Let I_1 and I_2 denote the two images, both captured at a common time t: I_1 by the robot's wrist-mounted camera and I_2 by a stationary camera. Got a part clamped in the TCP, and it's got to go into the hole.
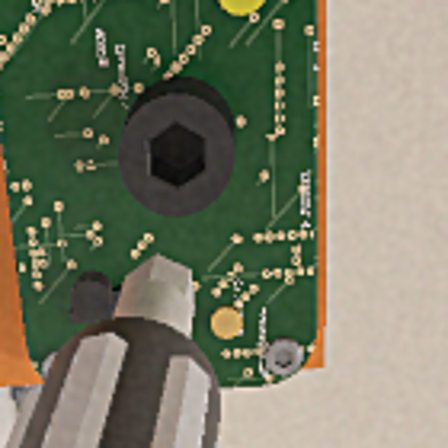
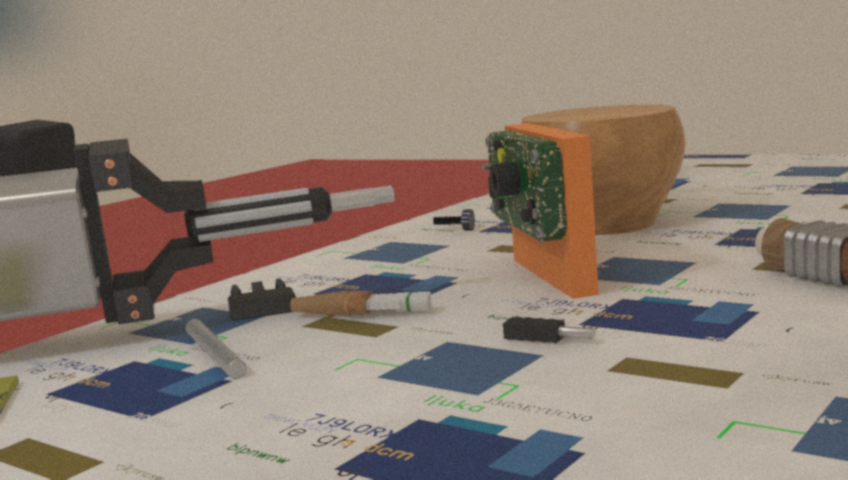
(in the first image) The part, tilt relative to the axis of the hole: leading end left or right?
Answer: right
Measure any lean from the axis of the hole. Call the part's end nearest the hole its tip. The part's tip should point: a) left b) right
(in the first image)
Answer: a
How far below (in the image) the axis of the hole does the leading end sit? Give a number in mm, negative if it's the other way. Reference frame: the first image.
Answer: 1.3
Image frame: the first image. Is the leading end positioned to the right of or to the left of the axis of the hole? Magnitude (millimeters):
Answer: 0.4 mm right
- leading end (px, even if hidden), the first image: (160, 290)
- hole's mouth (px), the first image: (176, 156)
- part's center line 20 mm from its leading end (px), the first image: (144, 352)
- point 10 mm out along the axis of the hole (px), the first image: (173, 176)
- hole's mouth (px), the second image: (494, 181)
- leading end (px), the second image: (393, 193)
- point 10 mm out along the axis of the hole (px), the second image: (475, 183)
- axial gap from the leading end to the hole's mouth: 52.1 mm
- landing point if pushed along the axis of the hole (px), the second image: (495, 180)
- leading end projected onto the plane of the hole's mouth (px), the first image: (179, 166)
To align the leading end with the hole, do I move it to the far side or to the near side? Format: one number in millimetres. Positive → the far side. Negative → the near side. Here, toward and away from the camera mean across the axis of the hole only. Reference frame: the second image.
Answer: 1.4
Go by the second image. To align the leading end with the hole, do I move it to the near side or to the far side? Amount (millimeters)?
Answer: 1.4 mm to the far side
